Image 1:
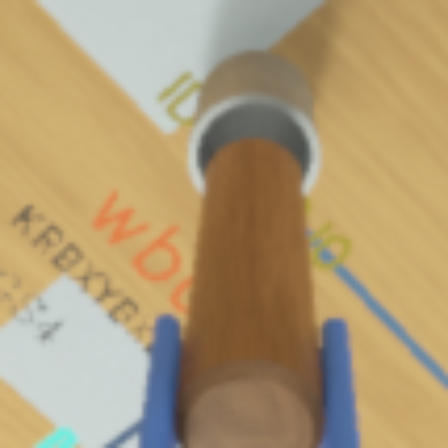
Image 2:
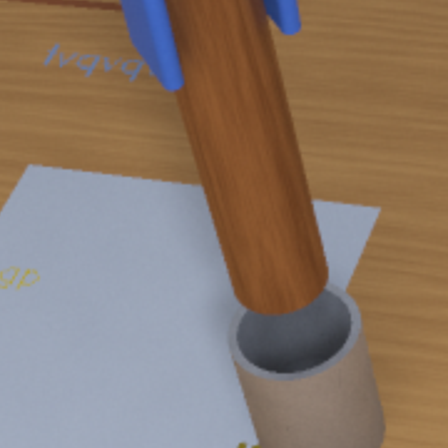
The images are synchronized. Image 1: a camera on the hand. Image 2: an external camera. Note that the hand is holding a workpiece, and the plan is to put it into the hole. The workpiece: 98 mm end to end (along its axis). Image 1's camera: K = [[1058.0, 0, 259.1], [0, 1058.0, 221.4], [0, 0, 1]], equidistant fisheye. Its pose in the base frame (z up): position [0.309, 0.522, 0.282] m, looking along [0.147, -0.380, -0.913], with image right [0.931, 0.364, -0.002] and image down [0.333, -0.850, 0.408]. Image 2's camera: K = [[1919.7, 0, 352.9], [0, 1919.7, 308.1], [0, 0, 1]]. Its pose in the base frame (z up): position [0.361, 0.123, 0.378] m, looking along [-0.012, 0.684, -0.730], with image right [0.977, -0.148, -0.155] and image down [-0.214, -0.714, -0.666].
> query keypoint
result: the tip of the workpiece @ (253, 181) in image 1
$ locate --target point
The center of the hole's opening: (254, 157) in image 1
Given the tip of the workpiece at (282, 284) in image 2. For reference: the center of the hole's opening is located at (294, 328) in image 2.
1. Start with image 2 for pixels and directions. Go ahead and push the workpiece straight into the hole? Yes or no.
Yes. It's lined up and straight, so push it straight in.
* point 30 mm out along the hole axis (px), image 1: (253, 206)
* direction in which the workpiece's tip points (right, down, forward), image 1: [0.00, -0.41, 0.91]
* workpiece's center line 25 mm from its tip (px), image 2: (261, 209)
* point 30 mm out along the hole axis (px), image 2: (270, 242)
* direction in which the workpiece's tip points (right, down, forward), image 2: [0.16, 0.67, 0.73]
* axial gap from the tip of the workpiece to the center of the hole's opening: 0.0157 m
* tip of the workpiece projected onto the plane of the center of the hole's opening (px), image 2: (294, 328)
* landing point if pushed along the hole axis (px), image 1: (254, 157)
